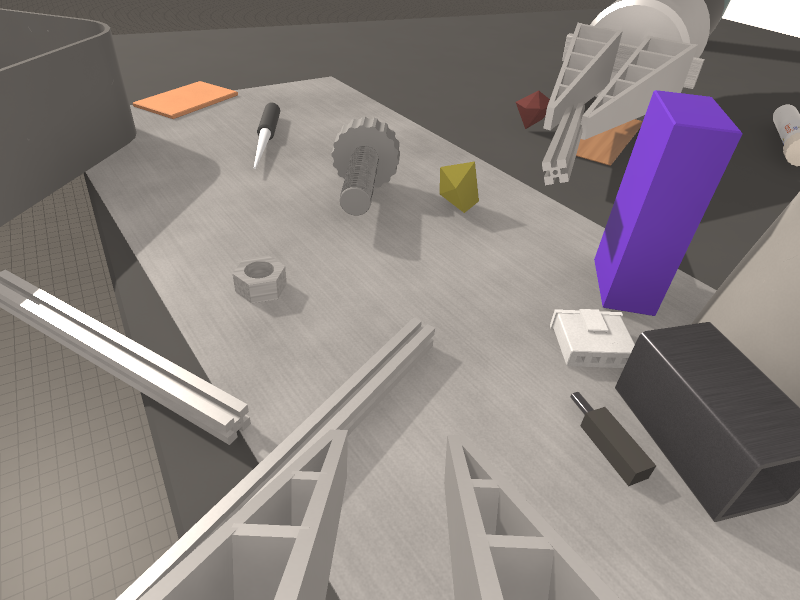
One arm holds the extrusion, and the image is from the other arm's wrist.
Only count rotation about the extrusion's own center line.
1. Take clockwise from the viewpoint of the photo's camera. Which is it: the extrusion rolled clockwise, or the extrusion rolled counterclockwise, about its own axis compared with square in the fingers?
Counterclockwise
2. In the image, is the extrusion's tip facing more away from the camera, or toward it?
Toward
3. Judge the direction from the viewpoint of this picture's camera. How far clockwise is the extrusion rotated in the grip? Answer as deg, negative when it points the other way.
-23
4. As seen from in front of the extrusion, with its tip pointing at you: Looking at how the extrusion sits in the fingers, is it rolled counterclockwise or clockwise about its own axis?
Counterclockwise
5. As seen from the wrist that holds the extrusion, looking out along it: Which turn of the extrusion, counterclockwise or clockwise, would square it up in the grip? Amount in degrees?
Counterclockwise, 23°
